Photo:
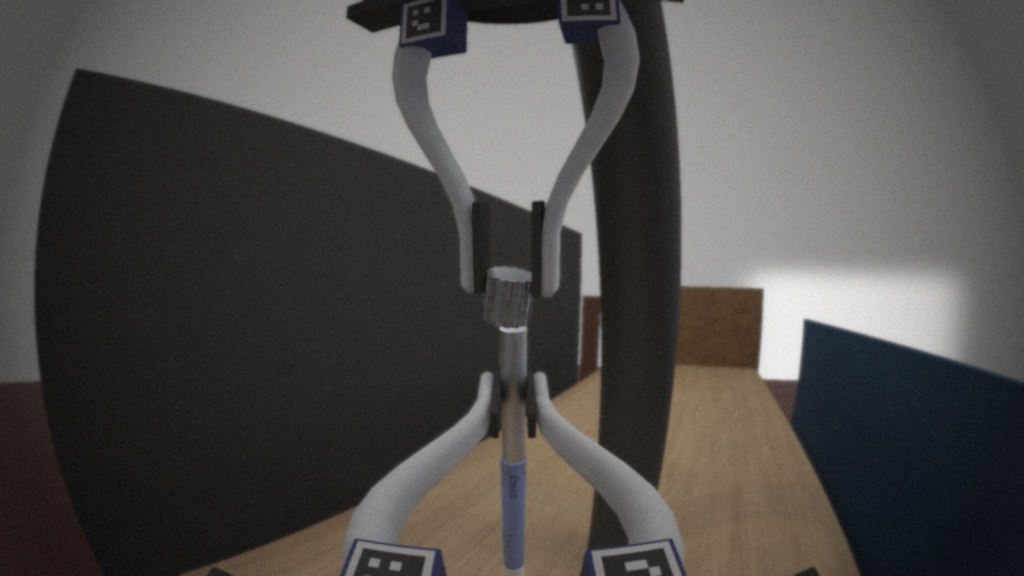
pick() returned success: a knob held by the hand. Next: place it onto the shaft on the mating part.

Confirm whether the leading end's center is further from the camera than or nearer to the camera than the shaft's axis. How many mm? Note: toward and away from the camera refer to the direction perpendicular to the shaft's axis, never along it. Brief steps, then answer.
Leading end at x=505, y=318, shaft at x=513, y=328
Gap along the axis ≈ 5.2 mm
Pushed straight on, it lands at x=505, y=333
Its miss has a component of 5.6 px nearer to the camera
Scale that way ≈ 1.02 px/mm
Offset = 5.6 / 1.02 = 5.5 mm
Answer: Nearer, 5.5 mm
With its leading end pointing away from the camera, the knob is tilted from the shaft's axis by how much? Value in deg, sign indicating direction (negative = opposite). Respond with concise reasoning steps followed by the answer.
If it were straight, the knob would be seen about 73° from end-on
It's seen about 67° from end-on
Its rear end leans 73 - 67 = 6° nearer to the camera, so its leading end points further from the camera
Answer: 6
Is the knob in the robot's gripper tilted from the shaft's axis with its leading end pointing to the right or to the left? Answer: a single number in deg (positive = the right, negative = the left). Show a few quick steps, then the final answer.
Leading end at x=505, y=318
10 mm back along its center line: x=509, y=287
If it were straight, that would be at x=505, y=286
The difference has a component of 4.1 px to the right
At about 3.29 px/mm, that's 4.1 / 3.29 = 1.2 mm
Its rear end leans asin(1.2 / 10) = 7° that way, so its leading end points to the left
Answer: -7
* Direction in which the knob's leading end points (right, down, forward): [-0.12, 0.94, 0.32]
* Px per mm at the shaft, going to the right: 3.0
